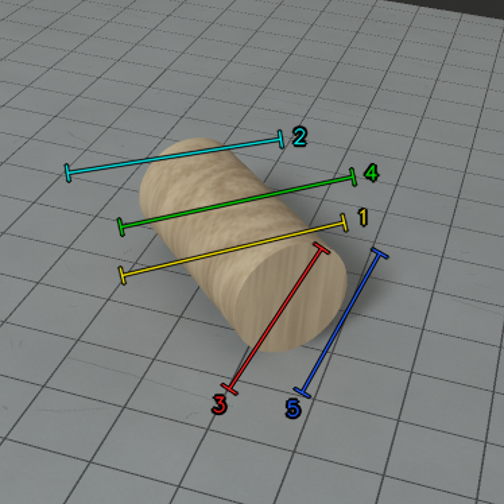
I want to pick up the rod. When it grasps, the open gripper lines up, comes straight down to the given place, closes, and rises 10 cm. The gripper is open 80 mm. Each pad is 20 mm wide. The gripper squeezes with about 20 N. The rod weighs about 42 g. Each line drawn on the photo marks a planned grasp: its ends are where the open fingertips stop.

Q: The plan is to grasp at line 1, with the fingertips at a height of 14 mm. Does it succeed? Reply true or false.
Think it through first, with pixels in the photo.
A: Open fingertips: [122, 275] and [344, 222]
Way in: clear.
The fingers overlap it by 21 mm from their tips.
Width at the pads: 37 mm
Once gripped, the pads press on it about 5° from head-on.
Weight: about 42 g
Center of mass: [236, 238], 0 mm horizontally from the middle of where it's gripped
The pads can hold that.
Answer: true
